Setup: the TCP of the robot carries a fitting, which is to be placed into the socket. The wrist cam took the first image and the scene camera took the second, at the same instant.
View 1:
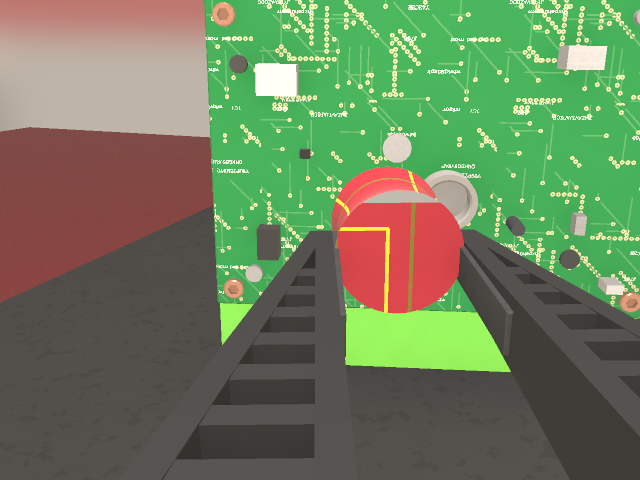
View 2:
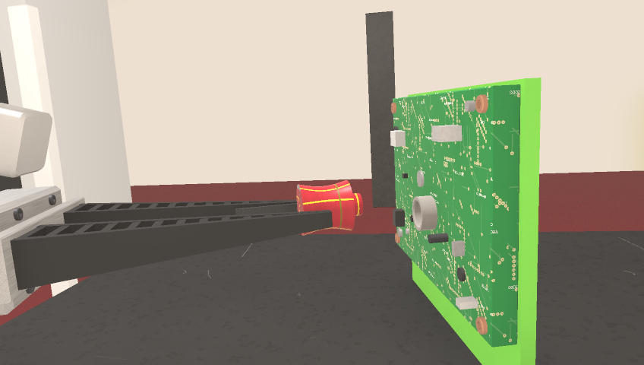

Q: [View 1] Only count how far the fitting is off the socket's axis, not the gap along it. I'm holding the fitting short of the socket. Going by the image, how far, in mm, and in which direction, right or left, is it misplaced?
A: 18.0 mm, left
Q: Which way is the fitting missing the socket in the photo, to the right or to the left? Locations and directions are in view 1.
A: It's missing it to the left.
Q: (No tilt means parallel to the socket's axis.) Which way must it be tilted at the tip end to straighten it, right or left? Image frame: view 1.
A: right
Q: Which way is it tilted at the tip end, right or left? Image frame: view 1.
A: left
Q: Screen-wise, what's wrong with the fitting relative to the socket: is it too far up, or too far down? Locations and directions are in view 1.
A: It's too far up on the screen.
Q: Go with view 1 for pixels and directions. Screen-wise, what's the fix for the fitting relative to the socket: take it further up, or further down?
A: Take it further down on the screen.
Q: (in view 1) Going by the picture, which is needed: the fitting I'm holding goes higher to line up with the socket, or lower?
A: lower
